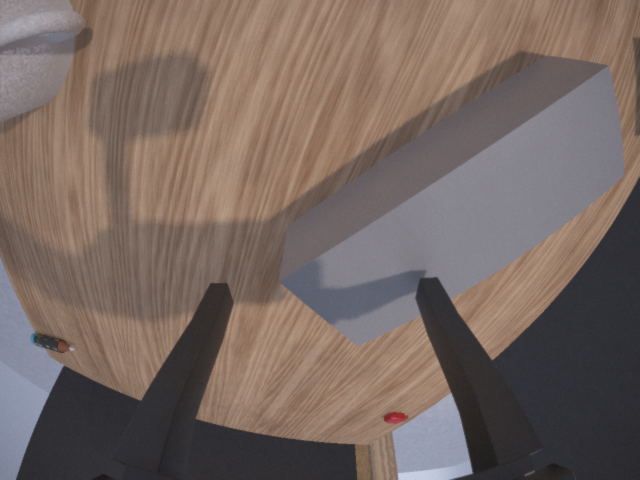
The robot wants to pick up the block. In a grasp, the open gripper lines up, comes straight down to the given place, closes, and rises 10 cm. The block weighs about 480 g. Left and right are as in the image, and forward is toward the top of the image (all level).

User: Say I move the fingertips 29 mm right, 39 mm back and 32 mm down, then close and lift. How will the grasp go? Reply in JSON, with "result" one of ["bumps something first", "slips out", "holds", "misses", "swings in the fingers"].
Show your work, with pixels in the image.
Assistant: Open fingertips: (302, 302) and (433, 296)
Their height above the table: 21 mm
Way in: clear.
The fingers overlap it by 26 mm from their tips.
They meet a corner or a slope.
That's too steep for friction to hold.
Answer: {"result": "slips out"}

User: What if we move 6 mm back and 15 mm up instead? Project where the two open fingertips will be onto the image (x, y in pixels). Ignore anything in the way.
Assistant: (226, 329) and (423, 324)

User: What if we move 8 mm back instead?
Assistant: (234, 305) and (413, 300)
